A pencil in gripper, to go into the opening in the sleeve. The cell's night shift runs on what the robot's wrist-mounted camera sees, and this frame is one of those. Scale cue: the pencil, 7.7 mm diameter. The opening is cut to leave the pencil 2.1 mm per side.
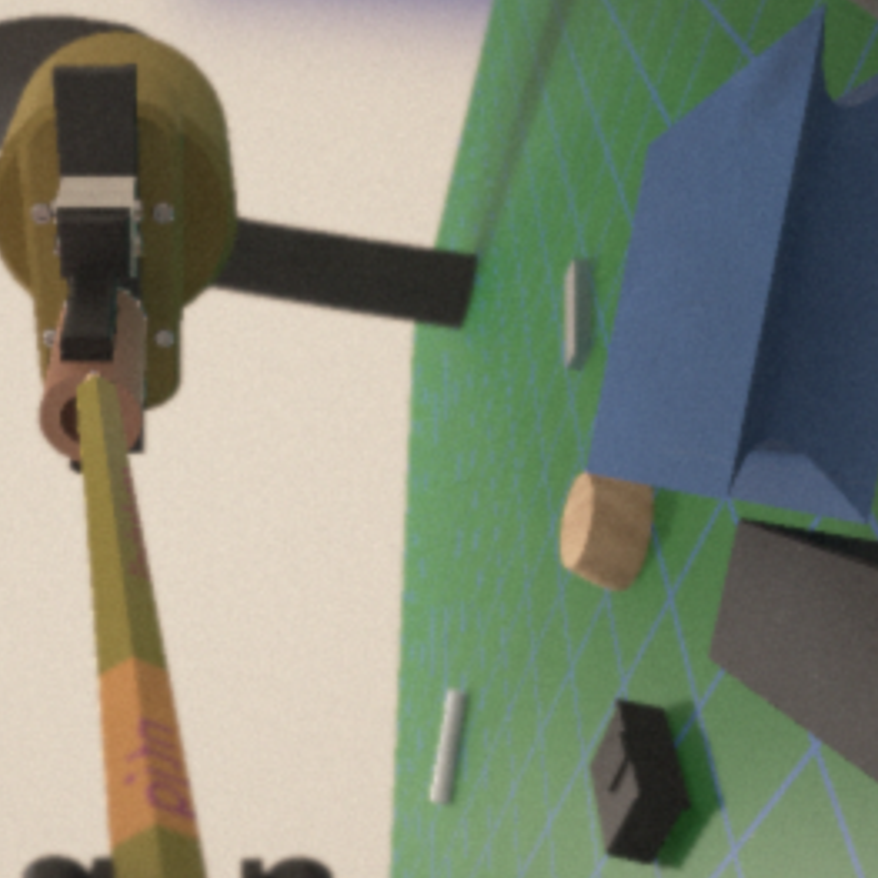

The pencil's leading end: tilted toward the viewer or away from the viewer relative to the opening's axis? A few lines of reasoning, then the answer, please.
If it were straight, the pencil would be seen about 28° from end-on
It's seen about 18° from end-on
Its rear end leans 28 - 18 = 10° toward the viewer, so its leading end points away from the viewer
So: Away

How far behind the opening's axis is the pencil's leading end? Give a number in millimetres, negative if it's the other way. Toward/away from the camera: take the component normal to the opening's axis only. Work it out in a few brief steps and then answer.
Leading end at [93, 371], opening at [89, 419]
Gap along the axis ≈ 5.4 mm
Pushed straight in, it lands at [95, 358]
Its miss has a component of 61.7 px toward the viewer
Scale that way ≈ 4.54 px/mm
Offset = 61.7 / 4.54 = 13.6 mm
So: -13.6

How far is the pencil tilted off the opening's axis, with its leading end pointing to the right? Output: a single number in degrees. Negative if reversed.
-5
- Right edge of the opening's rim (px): [119, 424]
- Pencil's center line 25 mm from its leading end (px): [99, 419]
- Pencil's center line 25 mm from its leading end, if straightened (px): [82, 444]
